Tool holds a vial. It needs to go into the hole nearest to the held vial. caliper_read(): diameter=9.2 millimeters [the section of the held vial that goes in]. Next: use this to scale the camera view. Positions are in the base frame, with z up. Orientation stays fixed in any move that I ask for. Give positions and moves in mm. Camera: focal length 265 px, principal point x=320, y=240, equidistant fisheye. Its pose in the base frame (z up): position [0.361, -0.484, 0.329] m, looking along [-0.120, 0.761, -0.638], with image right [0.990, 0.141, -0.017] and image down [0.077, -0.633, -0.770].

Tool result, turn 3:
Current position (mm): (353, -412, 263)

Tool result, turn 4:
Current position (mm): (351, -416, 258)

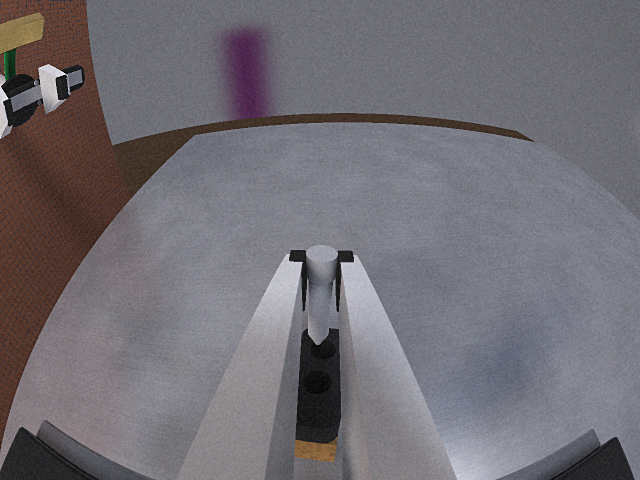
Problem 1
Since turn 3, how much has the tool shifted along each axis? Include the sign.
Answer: (-2, -4, -5)

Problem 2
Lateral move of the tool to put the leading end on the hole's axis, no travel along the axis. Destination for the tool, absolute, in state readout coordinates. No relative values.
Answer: (353, -414, 258)

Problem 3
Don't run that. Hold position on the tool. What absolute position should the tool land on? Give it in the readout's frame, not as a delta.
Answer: (351, -416, 258)
